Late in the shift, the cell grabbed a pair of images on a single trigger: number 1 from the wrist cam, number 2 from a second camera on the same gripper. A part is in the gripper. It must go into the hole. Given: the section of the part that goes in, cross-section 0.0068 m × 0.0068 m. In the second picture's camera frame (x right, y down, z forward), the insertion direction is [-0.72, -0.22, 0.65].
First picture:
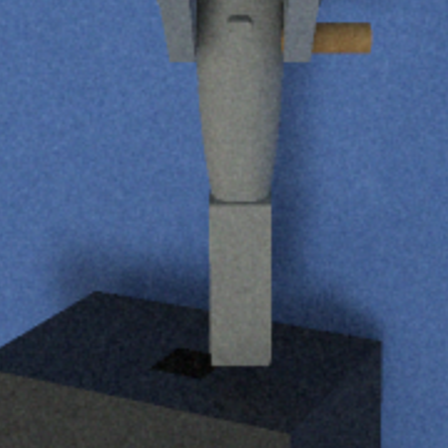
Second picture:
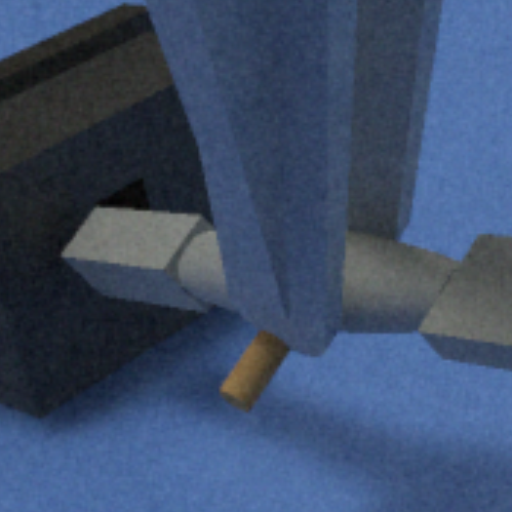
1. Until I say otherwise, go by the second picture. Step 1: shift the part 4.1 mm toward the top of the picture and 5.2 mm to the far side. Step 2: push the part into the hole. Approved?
Not yet. Tilt the part's back end 4.2° toward the bottom of the picture and 9.4° to the far side, pivoting on its tip. Twist it 26.2° clockwise, as seen from its back end. Then make that move, and push it straight in.
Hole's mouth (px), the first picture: (190, 362)
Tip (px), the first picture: (241, 349)
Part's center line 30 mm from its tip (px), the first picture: (240, 111)
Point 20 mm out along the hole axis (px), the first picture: (186, 200)
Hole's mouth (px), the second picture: (126, 219)
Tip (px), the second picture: (97, 251)
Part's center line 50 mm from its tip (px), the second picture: (403, 289)
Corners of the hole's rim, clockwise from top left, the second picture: (94, 203), (142, 177), (157, 234), (110, 261)
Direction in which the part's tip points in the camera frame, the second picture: [-0.62, -0.13, 0.77]
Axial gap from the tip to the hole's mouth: 2.8 mm
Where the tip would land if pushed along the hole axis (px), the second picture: (81, 246)
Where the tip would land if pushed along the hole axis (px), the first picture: (241, 372)
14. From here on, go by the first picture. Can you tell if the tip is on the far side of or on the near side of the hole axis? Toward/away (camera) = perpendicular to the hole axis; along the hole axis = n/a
Near side
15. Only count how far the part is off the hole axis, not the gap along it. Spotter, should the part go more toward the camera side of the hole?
No
